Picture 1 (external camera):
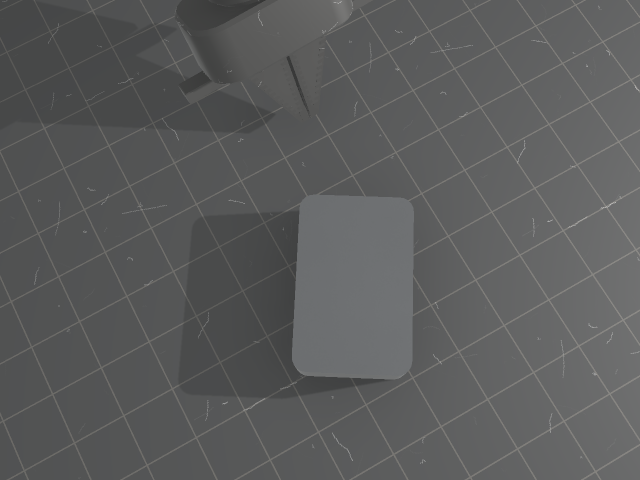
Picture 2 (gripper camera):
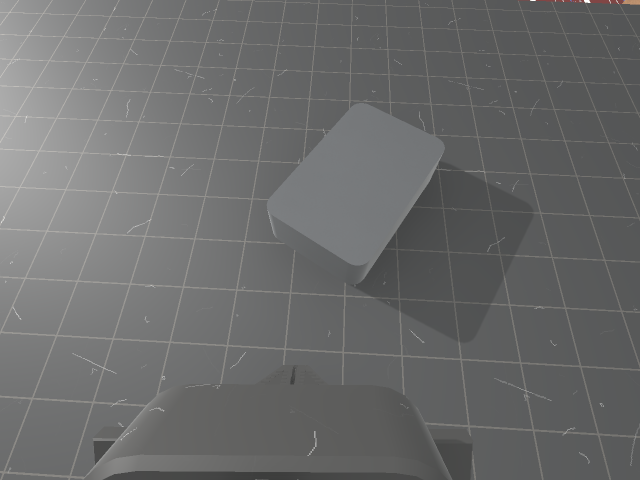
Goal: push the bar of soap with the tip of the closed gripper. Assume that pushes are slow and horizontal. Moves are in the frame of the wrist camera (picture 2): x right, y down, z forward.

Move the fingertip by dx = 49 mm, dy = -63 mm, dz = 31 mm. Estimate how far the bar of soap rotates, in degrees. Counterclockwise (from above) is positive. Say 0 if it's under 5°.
22
